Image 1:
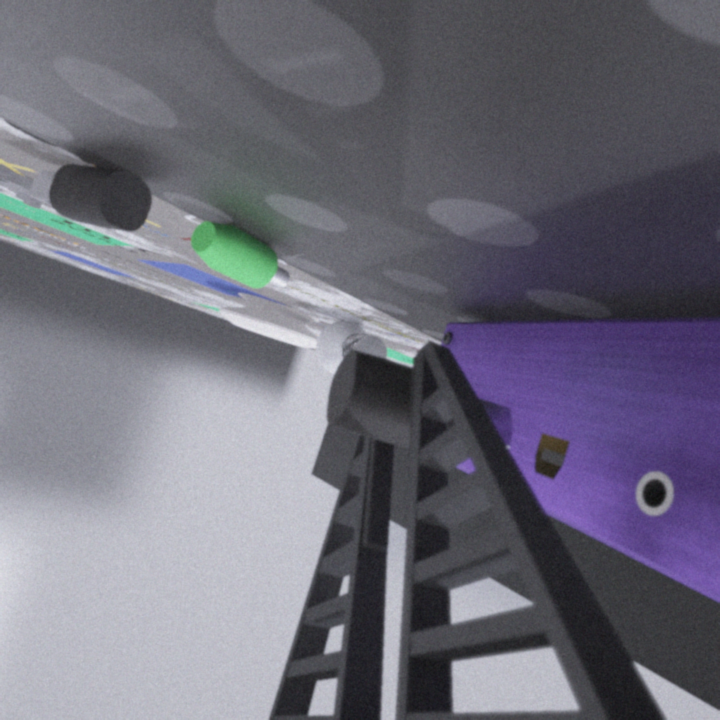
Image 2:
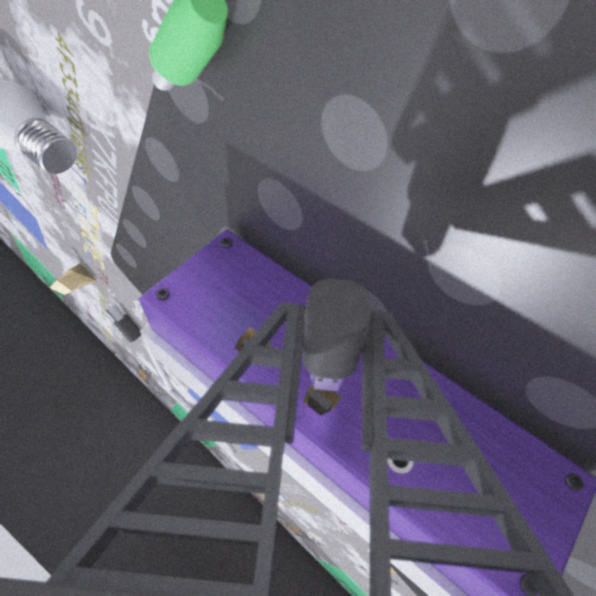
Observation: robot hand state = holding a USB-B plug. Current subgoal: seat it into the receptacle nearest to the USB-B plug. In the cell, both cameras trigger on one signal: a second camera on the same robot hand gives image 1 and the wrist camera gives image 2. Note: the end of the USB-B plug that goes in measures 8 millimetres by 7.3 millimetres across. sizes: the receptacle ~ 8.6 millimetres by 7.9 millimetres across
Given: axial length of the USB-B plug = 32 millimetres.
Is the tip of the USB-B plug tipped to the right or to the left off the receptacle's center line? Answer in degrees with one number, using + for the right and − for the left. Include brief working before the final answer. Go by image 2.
Tip at (326, 376)
30 mm back along its center line: (338, 311)
If it were straight, that would be at (339, 309)
The difference has a component of 1.3 px to the left
At about 5.2 px/mm, that's 1.3 / 5.2 = 0.2 mm
Its tail end leans asin(0.2 / 30) = 0° that way
Answer: 0
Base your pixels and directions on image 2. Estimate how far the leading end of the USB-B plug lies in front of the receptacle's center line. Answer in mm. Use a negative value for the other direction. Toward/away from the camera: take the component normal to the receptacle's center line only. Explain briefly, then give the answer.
Image 2: tip at (326, 376), receptacle at (320, 398)
Image 1: tip at (500, 434), receptacle at (549, 456)
Let g be the gap along the axis, d the offset away from image 2's camera, and s the offset to the right in image 2
s ≈ 0.4 mm
In image 2 it looks 5.4 mm out along the axis: 0.39 g + 0.92 d = 5.4
In image 1 it looks 9.3 mm out along the axis: 0.78 g + 0.27 d - 0.56 s = 9.3
Solving: g = 11.9 mm, d = 0.8 mm
Answer: -0.8
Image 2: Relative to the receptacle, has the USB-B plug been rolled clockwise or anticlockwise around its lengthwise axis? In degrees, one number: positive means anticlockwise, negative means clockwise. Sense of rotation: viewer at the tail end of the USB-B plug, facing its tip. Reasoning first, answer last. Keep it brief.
Across its tip, its midline runs from (310, 374) to (343, 377)
Matched to the receptacle, that would run from (314, 366) to (339, 386)
So it's rolled about 34° anticlockwise
Answer: 34
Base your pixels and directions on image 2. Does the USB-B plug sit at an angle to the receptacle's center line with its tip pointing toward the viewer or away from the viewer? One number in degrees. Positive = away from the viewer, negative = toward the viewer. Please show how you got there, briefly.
If it were straight, the USB-B plug would be seen about 25° from end-on
It's seen about 25° from end-on
Its tail end leans 25 - 25 = 0°
Answer: 0
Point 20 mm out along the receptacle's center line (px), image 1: (461, 428)
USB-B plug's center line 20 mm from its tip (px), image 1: (404, 406)
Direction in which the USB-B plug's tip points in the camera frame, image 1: [0.90, 0.30, 0.31]
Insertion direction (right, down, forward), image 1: [0.90, 0.31, 0.31]
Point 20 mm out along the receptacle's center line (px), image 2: (327, 364)
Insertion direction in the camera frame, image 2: [-0.04, 0.58, 0.82]
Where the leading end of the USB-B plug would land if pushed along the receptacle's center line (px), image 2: (323, 395)
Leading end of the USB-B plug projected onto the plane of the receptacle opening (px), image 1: (551, 451)
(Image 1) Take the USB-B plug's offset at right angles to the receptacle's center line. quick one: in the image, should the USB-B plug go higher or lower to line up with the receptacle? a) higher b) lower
b
